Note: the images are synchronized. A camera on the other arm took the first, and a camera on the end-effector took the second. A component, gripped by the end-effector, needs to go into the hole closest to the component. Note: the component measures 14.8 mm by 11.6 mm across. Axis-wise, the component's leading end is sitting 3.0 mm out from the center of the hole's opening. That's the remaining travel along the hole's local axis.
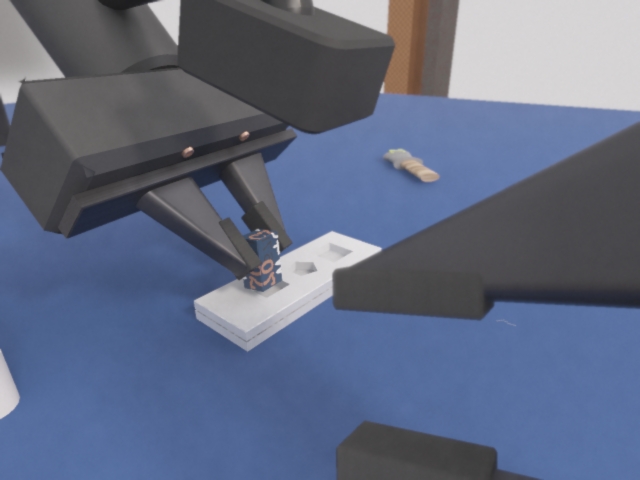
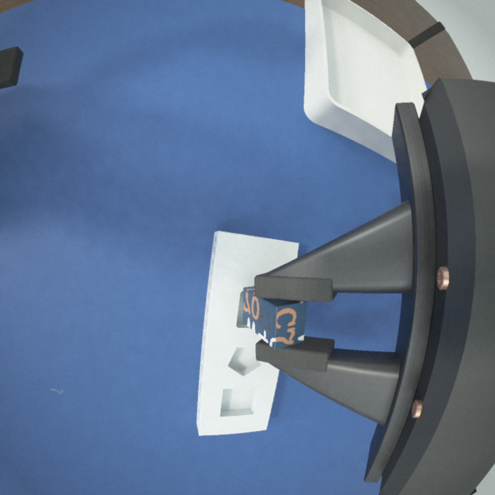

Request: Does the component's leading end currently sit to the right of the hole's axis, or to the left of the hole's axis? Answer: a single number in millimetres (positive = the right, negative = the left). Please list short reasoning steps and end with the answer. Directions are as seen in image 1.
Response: Tip at (263, 284), hole at (269, 286)
Gap along the axis ≈ 3.0 mm
Pushed straight in, it lands at (264, 289)
Its miss has a component of 5.8 px to the left
Scale that way ≈ 2.13 px/mm
Offset = 5.8 / 2.13 = 2.7 mm
Answer: -2.7
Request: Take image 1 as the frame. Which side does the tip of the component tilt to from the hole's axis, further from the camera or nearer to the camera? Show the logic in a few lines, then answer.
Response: Tip at (263, 284)
20 mm back along its center line: (258, 243)
If it were straight, that would be at (260, 245)
The difference has a component of 2.9 px further from the camera
At about 0.96 px/mm, that's 2.9 / 0.96 = 3.0 mm
Its tail end leans asin(3.0 / 20) = 9° that way, so its tip points nearer to the camera
Answer: nearer
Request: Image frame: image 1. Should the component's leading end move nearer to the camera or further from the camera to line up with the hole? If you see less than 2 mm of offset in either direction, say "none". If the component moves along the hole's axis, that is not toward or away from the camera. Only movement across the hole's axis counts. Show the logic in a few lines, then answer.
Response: Image 1: tip at (263, 284), hole at (269, 286)
Image 2: tip at (256, 303), hole at (252, 310)
Let g be the gap along the axis, d the offset away from image 1's camera, and s the offset to the right in image 1
s ≈ -2.7 mm
In image 1 it looks 1.3 mm out along the axis: 0.85 g + 0.52 d = 1.3
In image 2 it looks -0.7 mm out along the axis: 0.41 g + 0.9 d - 0.11 s = -0.7
Solving: g = 3.1 mm, d = -2.5 mm
Answer: further
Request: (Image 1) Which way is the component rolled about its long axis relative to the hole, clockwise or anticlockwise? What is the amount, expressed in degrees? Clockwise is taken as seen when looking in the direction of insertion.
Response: 9° anticlockwise
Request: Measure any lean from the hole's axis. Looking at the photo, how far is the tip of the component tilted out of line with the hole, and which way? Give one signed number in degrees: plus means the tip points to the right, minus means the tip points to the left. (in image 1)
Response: 3°
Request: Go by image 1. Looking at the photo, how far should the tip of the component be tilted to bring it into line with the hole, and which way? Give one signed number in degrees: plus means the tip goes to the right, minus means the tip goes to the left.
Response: -3°
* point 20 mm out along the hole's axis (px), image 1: (267, 248)
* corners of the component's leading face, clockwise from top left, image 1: (243, 288), (264, 276), (283, 280), (263, 292)
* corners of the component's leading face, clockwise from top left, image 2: (242, 287), (269, 284), (267, 318), (242, 322)
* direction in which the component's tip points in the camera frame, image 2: [-0.42, -0.09, 0.90]
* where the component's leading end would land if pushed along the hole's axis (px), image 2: (253, 301)
